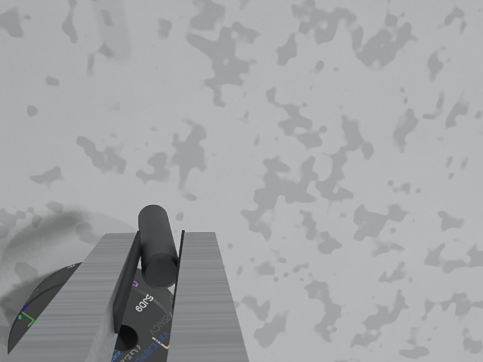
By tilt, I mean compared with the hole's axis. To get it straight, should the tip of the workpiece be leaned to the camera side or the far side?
Lean it 6° to the camera side.

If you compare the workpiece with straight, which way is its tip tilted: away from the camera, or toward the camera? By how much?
Away from the camera, 6 degrees

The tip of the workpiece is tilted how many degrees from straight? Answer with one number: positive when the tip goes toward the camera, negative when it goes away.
-6°

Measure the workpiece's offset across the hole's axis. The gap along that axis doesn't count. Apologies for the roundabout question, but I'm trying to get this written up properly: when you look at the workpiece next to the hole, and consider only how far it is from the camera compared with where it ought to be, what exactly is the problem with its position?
It's too close to the camera

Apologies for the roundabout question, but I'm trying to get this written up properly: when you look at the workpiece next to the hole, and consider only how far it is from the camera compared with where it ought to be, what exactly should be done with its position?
Move it farther from the camera

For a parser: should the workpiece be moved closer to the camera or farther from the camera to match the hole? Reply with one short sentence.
It should be moved farther from the camera.

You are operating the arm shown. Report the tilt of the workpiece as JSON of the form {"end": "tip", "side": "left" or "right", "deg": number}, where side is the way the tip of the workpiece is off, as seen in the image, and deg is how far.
{"end": "tip", "side": "left", "deg": 7}
